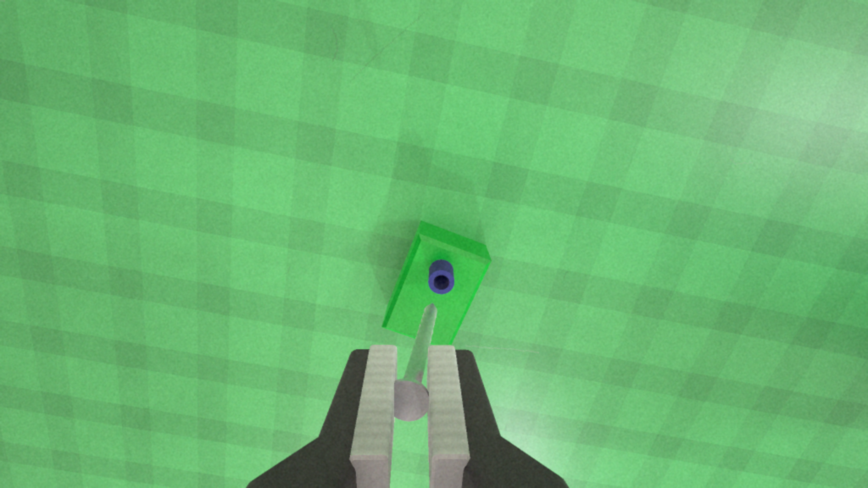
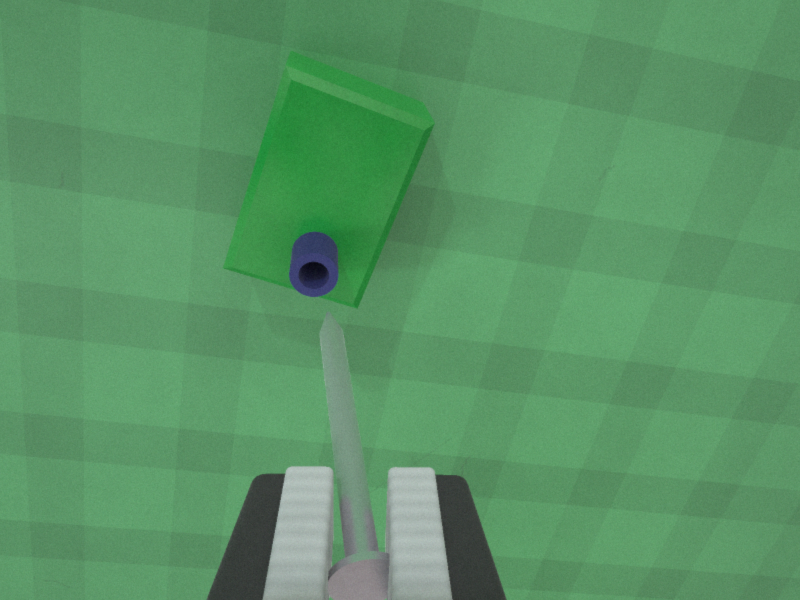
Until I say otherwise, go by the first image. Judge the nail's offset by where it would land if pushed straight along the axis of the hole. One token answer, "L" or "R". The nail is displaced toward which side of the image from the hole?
L

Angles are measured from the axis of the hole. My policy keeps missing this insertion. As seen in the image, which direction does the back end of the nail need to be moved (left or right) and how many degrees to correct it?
Right, 4.6 degrees

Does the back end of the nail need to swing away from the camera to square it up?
Yes

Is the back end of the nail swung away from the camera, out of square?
No
